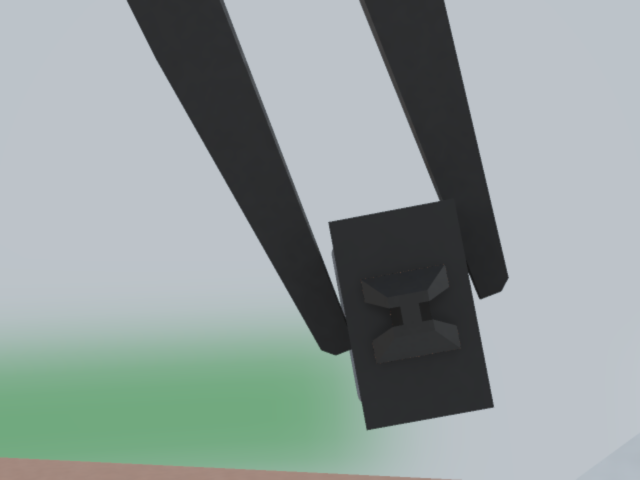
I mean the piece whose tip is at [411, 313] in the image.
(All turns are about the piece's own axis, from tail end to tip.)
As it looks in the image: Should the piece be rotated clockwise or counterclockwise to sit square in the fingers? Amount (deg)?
Counterclockwise, 10.7°
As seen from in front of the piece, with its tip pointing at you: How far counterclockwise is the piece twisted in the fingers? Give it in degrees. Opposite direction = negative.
-10.7
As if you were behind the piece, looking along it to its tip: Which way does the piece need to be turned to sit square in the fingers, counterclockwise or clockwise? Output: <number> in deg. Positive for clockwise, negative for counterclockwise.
10.7
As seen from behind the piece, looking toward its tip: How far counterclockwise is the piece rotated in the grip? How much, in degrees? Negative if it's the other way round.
10.7
